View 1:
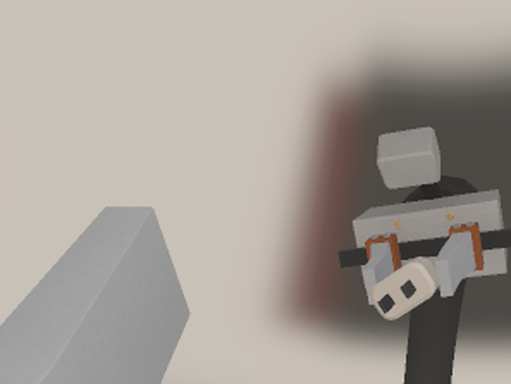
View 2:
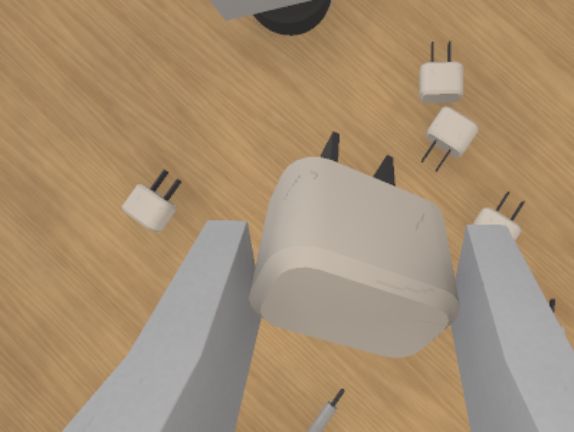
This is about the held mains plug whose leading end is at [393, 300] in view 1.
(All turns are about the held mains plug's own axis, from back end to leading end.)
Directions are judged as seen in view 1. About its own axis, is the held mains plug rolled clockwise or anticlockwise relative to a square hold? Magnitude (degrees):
Anticlockwise, 26°
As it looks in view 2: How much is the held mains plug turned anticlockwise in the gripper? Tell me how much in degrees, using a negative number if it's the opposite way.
-26
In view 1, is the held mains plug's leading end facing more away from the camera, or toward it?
Toward
